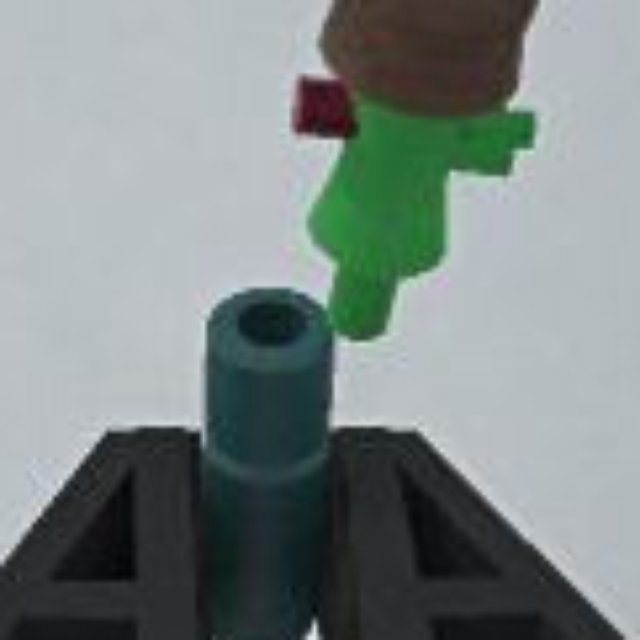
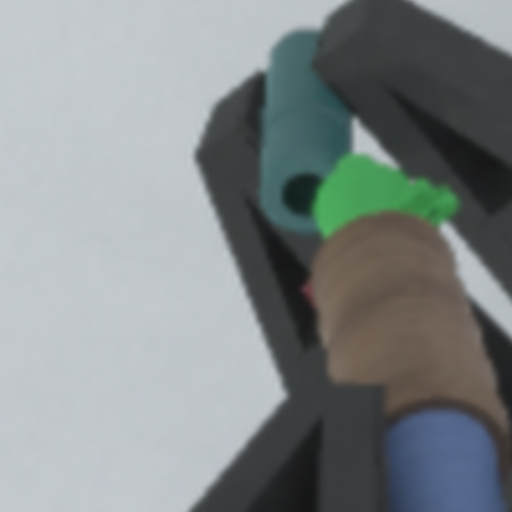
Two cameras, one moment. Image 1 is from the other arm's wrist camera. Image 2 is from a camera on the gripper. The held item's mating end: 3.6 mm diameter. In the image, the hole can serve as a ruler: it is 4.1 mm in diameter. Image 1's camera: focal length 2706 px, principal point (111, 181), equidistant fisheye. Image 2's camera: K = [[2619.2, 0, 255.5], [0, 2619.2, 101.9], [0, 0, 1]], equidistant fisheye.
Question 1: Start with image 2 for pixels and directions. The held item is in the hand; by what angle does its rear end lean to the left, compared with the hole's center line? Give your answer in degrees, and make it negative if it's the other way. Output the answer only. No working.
-6
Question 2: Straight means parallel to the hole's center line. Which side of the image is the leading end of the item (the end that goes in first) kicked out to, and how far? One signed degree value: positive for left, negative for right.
6°
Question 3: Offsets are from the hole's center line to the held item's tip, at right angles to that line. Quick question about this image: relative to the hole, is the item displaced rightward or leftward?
It's displaced rightward.
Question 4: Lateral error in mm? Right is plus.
3.9 mm
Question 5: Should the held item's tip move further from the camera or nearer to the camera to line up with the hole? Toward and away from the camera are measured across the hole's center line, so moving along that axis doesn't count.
Further
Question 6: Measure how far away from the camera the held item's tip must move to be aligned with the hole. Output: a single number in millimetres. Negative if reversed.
+2.5
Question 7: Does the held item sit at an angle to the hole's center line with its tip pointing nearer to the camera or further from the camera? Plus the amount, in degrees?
4° further
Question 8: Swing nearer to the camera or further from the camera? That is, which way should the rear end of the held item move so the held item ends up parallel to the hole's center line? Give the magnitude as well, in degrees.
4° further
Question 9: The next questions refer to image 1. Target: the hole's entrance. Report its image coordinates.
(271, 324)
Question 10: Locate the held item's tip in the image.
(355, 321)
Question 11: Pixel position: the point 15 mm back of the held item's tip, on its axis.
(408, 103)
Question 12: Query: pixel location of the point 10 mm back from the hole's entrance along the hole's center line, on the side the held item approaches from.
(278, 179)
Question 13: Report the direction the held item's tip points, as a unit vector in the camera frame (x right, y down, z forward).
[-0.13, 0.78, 0.61]
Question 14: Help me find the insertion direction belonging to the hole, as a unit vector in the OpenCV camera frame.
[0.00, 0.80, 0.60]
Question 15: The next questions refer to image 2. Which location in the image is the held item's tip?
(356, 172)
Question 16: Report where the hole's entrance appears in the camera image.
(306, 195)
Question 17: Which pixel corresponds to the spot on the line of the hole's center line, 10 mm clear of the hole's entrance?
(304, 260)
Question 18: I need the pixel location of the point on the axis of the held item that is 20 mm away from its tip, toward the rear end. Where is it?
(388, 290)
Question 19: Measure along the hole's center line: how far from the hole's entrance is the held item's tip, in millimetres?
0.8 mm
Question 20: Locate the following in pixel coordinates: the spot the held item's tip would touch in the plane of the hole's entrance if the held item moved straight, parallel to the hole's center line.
(356, 167)
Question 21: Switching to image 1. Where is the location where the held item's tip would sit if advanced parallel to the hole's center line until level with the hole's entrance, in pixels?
(355, 332)
